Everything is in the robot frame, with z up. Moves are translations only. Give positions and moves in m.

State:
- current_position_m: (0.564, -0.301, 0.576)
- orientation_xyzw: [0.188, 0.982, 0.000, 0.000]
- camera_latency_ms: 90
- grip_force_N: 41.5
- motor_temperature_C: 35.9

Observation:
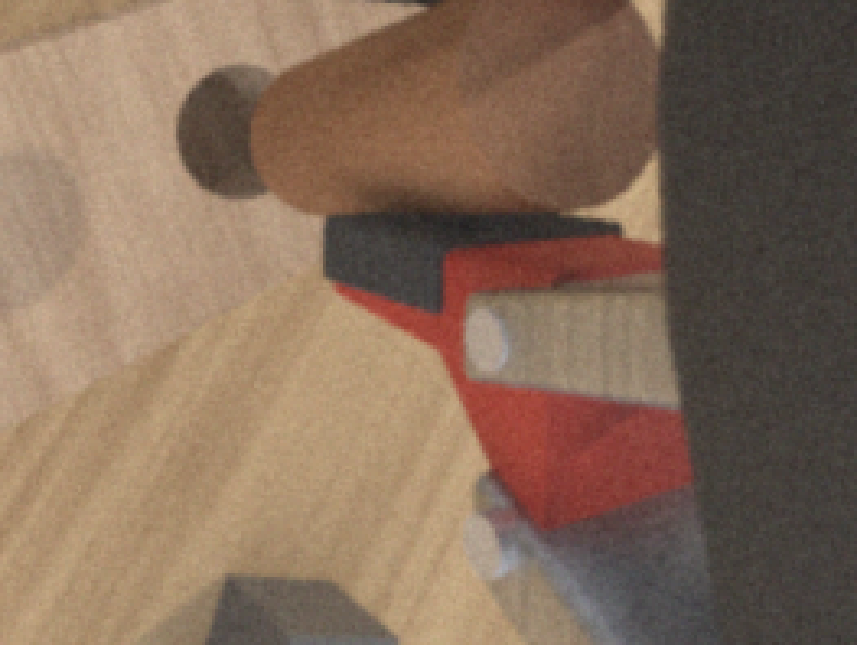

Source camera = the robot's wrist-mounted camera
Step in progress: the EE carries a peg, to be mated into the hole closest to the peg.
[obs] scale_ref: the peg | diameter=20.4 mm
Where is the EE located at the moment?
(0.564, -0.301, 0.576)
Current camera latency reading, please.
90 ms
